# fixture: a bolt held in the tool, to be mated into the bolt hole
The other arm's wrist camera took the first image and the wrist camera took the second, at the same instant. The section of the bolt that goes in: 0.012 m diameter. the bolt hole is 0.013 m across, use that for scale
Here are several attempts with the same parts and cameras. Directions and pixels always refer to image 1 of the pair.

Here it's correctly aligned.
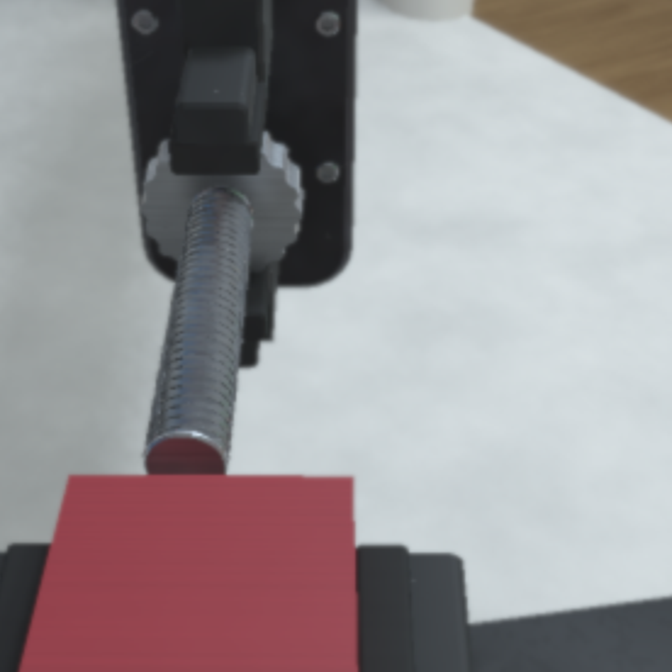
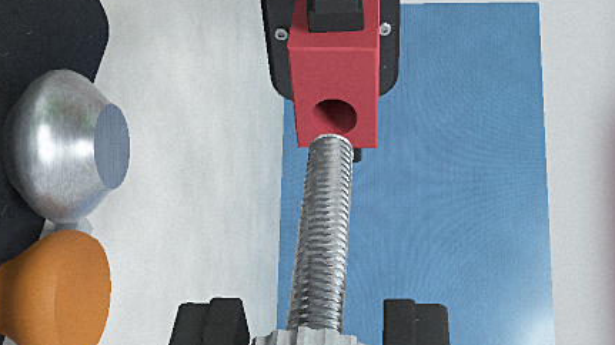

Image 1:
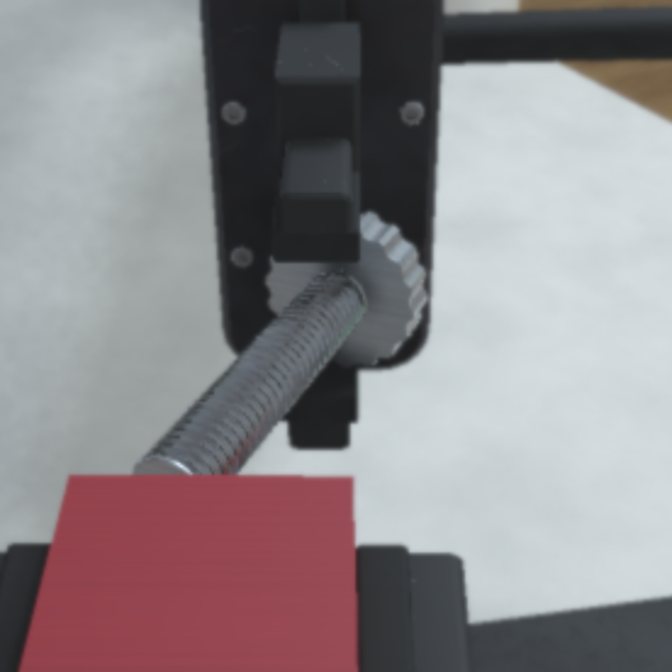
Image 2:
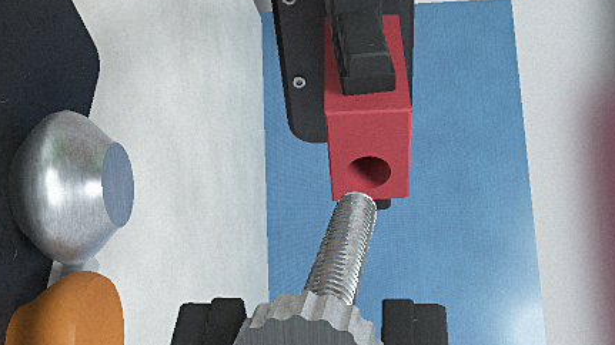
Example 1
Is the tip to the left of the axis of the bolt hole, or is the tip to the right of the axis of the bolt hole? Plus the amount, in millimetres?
2.1 mm left
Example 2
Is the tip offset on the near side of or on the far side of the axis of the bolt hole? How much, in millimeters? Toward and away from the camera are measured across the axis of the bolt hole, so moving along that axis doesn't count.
4.4 mm to the far side
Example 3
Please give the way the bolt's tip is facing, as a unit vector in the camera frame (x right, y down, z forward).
[-0.36, 0.44, -0.82]

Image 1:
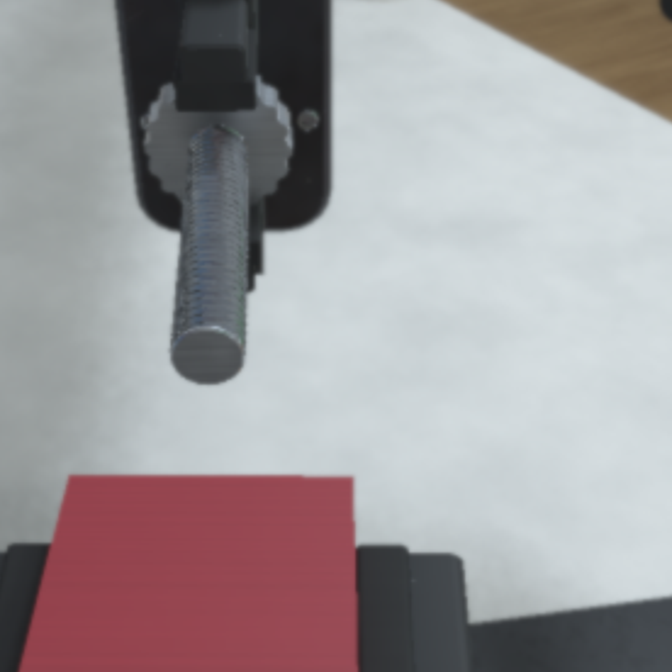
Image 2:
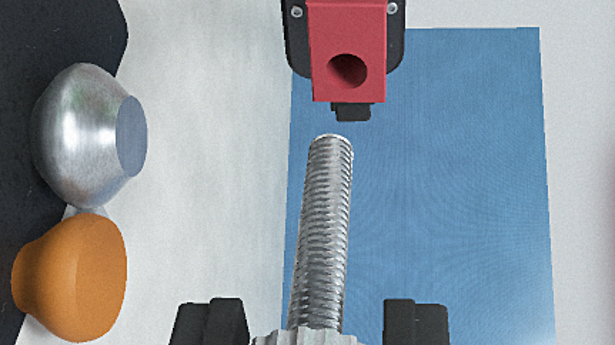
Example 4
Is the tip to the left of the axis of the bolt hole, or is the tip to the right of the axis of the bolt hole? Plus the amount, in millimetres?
1.1 mm right
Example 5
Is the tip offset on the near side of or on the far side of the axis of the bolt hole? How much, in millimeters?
1.8 mm to the far side
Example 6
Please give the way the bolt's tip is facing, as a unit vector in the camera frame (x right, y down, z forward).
[0.06, 0.62, -0.79]
